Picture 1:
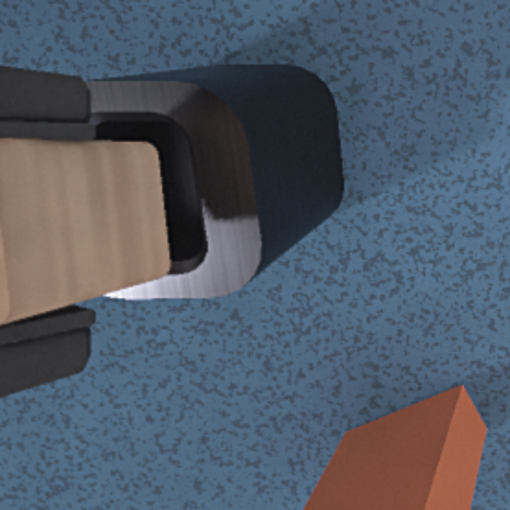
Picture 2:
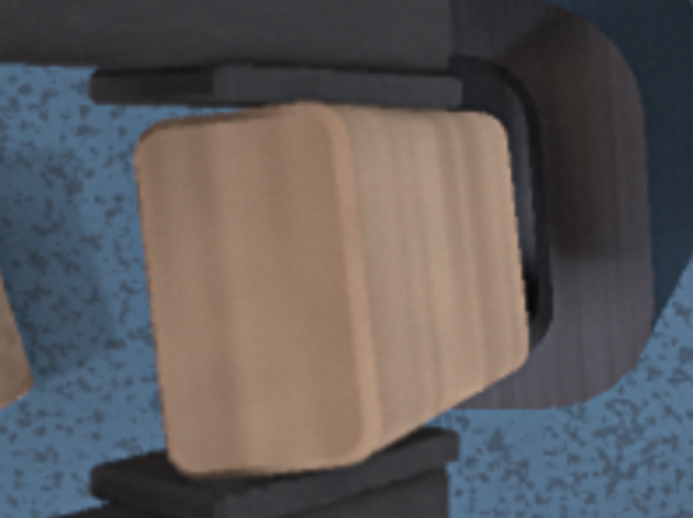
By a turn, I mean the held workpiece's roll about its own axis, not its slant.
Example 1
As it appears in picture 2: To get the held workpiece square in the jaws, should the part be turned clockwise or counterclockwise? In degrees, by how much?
6 deg clockwise

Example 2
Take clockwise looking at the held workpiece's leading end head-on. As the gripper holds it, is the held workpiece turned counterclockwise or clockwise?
Clockwise
